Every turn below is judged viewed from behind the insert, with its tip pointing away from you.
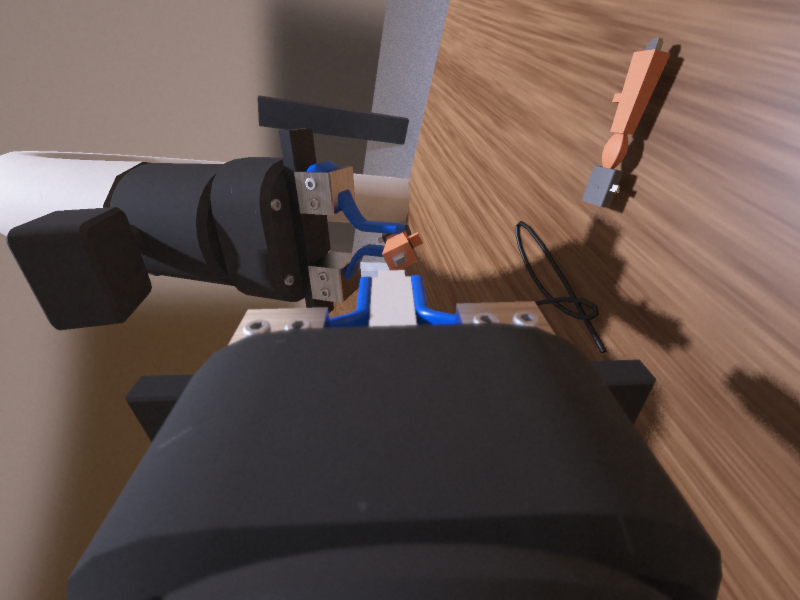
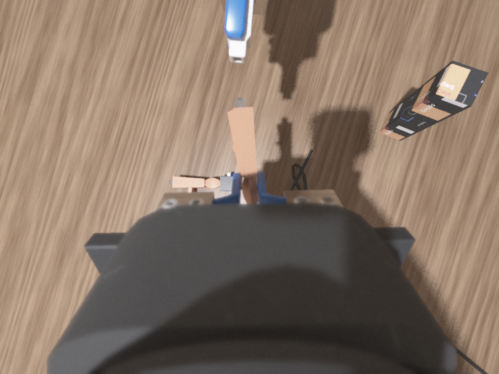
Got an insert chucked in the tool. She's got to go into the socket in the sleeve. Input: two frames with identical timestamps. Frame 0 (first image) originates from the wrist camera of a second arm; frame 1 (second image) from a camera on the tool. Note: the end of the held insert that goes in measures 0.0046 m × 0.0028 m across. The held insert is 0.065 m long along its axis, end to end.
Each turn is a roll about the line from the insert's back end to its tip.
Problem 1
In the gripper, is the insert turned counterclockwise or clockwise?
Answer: clockwise
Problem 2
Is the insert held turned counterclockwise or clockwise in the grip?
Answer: clockwise
